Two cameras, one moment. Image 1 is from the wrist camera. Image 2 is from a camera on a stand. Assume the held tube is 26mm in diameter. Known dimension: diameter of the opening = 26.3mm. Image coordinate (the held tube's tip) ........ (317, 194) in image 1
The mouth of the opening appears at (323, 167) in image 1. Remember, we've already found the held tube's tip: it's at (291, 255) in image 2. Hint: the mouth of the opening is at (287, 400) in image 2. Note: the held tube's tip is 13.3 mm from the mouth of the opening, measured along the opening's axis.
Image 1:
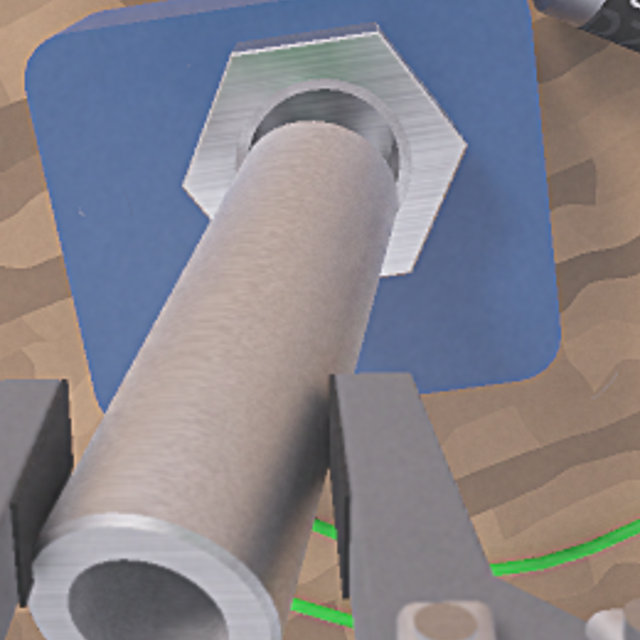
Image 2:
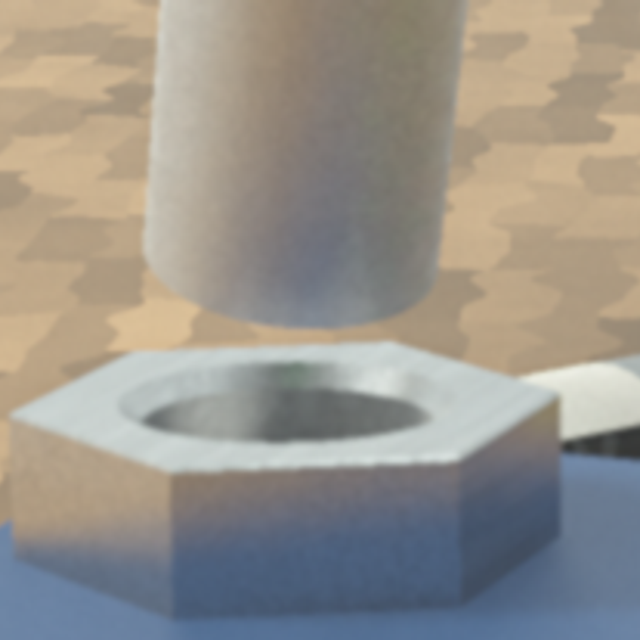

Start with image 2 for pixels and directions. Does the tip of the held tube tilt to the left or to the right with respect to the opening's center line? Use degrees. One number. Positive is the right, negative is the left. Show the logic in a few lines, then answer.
Tip at (291, 255)
20 mm back along its center line: (310, 47)
If it were straight, that would be at (287, 26)
The difference has a component of 21.9 px to the right
At about 11.65 px/mm, that's 21.9 / 11.65 = 1.9 mm
Its rear end leans asin(1.9 / 20) = 5° that way, so its tip points to the left
Answer: -5

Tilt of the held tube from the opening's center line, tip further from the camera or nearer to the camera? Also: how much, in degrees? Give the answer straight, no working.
16° further
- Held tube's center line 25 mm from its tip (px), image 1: (284, 279)
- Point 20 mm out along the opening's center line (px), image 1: (323, 198)
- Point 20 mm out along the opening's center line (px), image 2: (283, 177)
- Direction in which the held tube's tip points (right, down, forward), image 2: [-0.09, 0.80, 0.59]
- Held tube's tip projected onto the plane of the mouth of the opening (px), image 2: (293, 404)
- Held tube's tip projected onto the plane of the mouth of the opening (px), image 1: (318, 174)

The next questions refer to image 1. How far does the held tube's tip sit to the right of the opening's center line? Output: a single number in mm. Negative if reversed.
-0.9

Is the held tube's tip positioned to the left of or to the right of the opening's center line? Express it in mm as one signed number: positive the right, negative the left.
-0.9
